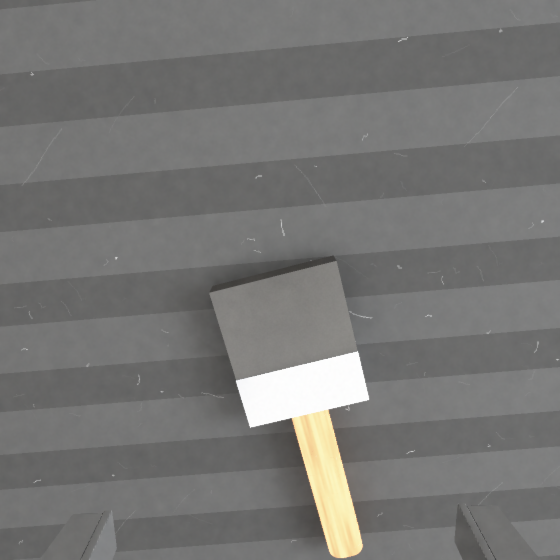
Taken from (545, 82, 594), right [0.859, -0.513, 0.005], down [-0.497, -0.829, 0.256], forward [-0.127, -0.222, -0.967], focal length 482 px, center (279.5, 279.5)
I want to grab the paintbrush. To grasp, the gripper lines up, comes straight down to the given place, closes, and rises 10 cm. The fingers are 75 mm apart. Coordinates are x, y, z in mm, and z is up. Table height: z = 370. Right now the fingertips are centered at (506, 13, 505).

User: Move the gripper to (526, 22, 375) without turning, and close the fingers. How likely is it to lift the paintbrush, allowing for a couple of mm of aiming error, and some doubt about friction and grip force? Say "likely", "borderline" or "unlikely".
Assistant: unlikely

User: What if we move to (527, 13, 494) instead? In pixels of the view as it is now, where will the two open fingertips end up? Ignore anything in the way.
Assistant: (203, 454) and (519, 448)

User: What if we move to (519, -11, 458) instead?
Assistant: (238, 452) and (471, 448)

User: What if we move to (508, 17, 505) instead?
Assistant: (110, 507) and (455, 500)
